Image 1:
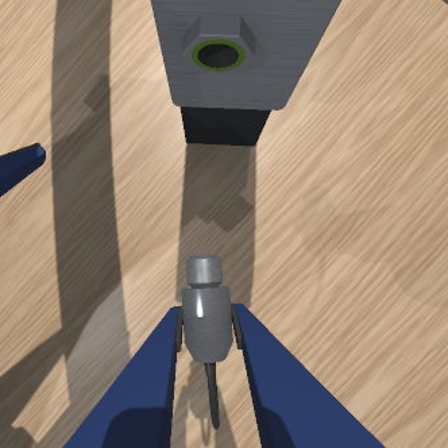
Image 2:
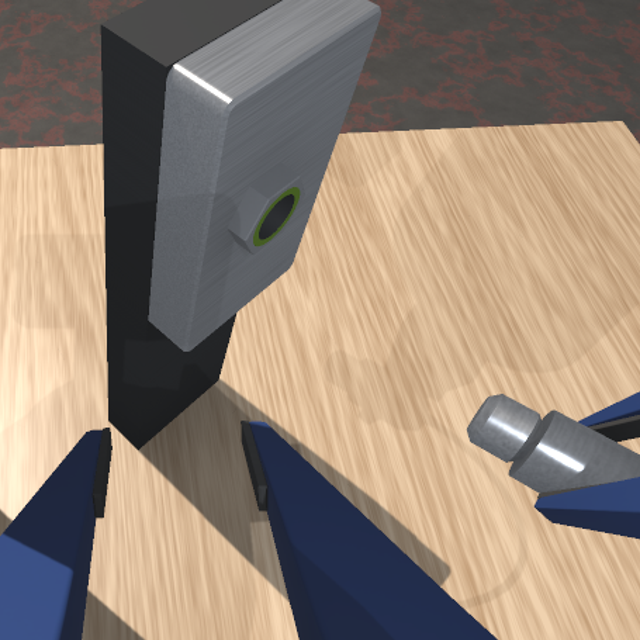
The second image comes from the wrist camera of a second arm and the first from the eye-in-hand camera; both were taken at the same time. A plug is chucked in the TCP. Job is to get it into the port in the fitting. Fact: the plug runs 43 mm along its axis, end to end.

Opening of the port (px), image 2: (276, 217)
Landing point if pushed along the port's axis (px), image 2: (265, 254)
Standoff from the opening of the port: 73.7 mm
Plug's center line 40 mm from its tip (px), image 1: (209, 350)
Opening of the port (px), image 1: (217, 56)
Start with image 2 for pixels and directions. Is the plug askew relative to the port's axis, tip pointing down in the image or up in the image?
Down
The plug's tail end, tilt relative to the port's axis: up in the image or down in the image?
Up
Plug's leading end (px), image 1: (203, 254)
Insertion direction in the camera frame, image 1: [0.07, -1.00, -0.01]
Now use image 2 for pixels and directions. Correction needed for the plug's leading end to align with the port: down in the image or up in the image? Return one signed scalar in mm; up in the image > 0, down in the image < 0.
10.5
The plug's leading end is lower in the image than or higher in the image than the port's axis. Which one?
Lower
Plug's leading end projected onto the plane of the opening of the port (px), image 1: (216, 79)
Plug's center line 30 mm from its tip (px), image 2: (596, 479)
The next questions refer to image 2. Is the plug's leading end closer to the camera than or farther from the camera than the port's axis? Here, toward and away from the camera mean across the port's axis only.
Farther
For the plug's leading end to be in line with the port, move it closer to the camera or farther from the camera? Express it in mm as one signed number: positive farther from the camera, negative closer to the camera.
-12.5
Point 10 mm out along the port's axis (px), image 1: (215, 83)
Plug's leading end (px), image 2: (477, 413)
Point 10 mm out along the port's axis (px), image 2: (303, 236)
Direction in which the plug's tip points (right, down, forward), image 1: [-0.06, -1.00, 0.07]
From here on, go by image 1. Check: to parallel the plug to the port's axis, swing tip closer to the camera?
Yes
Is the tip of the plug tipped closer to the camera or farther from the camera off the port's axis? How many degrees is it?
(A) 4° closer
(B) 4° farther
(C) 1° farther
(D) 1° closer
B
